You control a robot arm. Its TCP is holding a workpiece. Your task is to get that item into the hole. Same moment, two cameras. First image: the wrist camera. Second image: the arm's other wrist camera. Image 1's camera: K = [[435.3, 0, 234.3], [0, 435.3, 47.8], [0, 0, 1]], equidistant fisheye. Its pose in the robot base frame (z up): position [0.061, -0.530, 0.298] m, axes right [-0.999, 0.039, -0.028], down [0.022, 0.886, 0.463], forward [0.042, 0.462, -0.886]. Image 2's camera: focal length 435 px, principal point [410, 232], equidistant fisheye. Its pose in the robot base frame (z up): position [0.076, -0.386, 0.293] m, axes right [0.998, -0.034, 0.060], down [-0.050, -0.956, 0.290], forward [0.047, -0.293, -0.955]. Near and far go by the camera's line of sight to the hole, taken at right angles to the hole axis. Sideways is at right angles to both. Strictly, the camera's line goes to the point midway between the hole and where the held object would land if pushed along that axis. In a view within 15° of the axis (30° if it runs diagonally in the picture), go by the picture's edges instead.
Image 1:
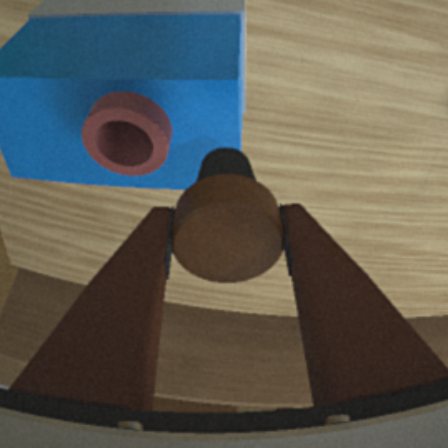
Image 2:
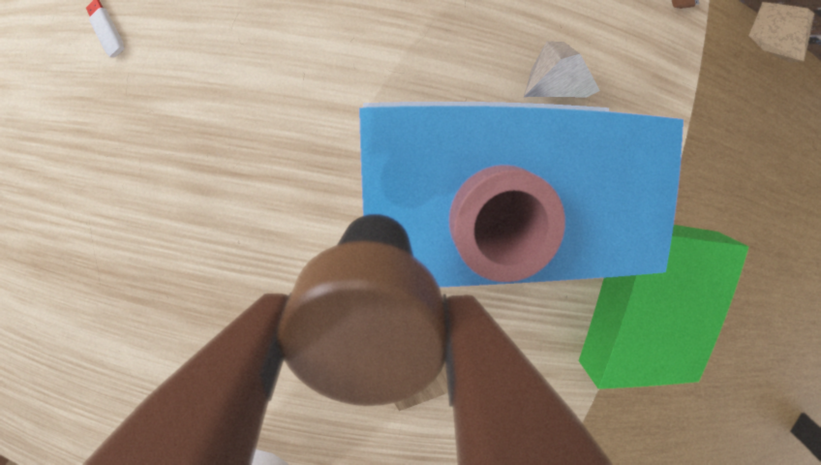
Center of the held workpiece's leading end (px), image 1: [225, 168]
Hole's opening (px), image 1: [123, 144]
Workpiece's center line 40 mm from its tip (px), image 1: [227, 243]
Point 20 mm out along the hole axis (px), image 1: [111, 179]
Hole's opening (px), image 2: [512, 228]
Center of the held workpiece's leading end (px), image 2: [376, 244]
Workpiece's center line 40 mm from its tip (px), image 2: [361, 347]
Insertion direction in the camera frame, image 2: [-0.06, -0.29, 0.96]
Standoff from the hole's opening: 11.7 mm
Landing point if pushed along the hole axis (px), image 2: [376, 231]
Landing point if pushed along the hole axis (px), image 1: [227, 147]
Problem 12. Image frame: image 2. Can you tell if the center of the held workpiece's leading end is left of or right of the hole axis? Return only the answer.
Left
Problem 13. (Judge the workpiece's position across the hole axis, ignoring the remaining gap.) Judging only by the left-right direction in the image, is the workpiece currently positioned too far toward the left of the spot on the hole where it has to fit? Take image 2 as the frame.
Yes
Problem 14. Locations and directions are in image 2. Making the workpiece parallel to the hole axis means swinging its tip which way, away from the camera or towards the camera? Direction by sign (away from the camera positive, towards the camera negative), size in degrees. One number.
8
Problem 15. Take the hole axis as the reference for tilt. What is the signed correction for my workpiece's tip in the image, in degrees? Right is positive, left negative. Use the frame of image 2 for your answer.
-8°
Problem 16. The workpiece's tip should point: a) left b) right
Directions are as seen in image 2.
a
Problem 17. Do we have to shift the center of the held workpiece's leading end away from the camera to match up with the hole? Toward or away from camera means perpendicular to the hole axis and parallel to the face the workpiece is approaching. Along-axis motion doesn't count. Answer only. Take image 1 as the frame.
Yes
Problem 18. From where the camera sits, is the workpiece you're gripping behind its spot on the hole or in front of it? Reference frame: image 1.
In front
